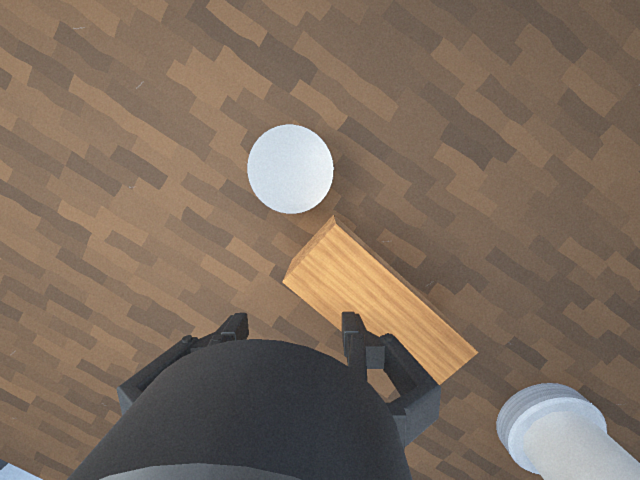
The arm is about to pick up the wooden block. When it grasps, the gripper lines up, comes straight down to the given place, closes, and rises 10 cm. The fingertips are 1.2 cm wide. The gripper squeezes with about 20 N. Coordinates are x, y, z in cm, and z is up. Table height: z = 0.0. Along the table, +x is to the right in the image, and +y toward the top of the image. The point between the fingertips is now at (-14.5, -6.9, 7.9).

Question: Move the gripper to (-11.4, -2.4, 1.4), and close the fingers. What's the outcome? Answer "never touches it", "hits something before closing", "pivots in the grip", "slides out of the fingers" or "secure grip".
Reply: slides out of the fingers

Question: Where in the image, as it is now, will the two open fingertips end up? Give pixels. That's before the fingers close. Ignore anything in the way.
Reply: (306, 230) and (376, 229)
